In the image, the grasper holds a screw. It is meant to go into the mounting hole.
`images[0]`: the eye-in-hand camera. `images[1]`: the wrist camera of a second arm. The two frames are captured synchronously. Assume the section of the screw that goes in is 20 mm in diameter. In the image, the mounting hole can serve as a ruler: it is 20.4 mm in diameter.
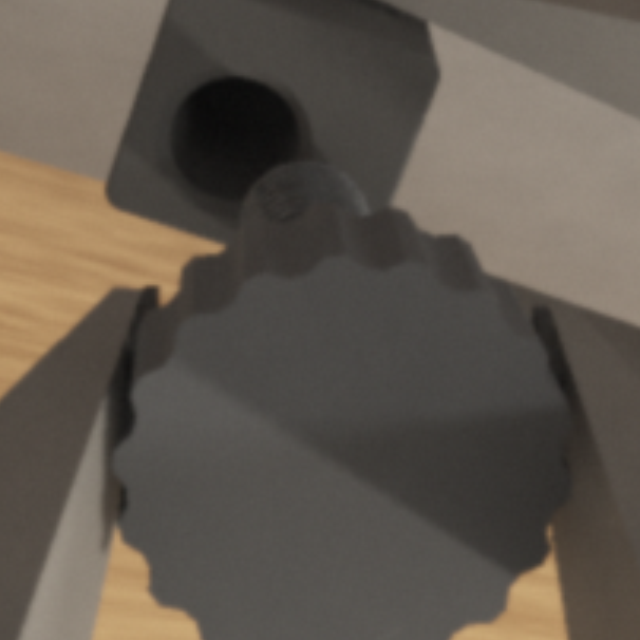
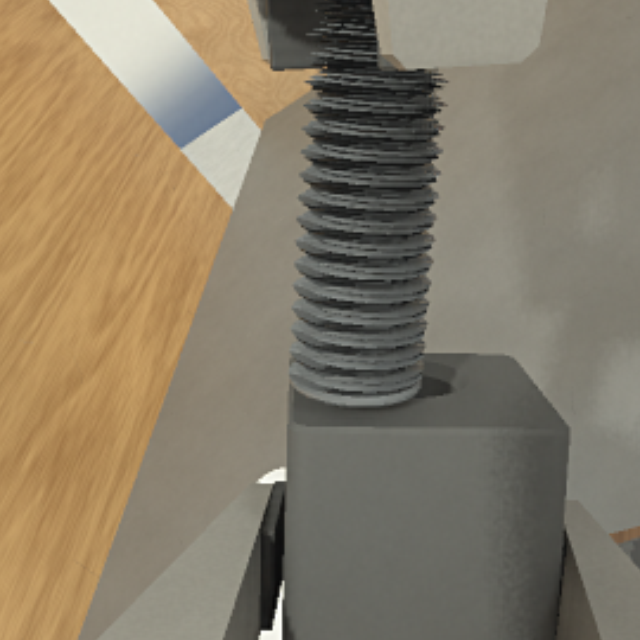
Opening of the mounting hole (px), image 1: (234, 143)
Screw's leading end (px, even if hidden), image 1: (304, 218)
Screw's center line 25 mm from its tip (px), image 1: (315, 283)
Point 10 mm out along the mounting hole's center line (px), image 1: (228, 163)
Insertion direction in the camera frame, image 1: [-0.02, -0.20, 0.98]
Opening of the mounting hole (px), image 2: (393, 376)
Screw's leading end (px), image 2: (355, 384)
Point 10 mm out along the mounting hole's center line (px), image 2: (396, 315)
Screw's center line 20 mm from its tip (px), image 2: (364, 251)
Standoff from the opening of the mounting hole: 3 mm
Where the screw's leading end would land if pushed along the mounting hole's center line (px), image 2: (354, 401)
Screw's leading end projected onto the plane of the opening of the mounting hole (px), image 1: (304, 212)

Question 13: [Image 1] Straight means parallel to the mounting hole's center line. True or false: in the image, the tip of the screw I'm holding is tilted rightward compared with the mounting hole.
False

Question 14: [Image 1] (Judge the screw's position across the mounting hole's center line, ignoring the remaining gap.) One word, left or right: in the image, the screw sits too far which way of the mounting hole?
right

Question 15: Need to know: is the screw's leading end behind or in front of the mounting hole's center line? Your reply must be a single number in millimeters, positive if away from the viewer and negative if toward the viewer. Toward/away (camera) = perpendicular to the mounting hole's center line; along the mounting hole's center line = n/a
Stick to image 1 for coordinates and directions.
9

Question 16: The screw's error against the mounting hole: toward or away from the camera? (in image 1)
Away

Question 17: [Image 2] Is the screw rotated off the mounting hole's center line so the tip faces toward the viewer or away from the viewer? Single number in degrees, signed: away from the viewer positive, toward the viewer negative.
5

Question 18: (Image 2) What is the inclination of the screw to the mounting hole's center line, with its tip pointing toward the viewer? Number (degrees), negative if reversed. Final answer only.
-5

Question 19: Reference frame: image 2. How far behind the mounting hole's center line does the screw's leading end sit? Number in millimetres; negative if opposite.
-15

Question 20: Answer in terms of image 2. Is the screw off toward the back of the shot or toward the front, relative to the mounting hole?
Toward the front
